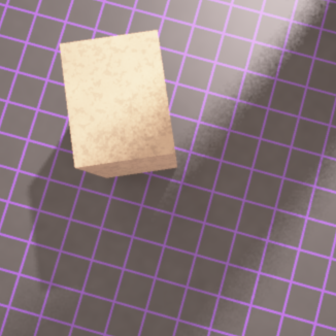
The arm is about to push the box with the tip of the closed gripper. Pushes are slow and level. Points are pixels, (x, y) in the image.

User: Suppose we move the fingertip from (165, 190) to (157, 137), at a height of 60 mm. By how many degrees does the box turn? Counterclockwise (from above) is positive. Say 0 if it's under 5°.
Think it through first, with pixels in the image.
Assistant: In the image, it goes mostly up.
The center of mass is at (127, 115). Projected to the push's height, it's at (122, 106).
The push's line passes right of the center of mass.
Pushing up, right of the center of mass, turns it counterclockwise.
Answer: 14
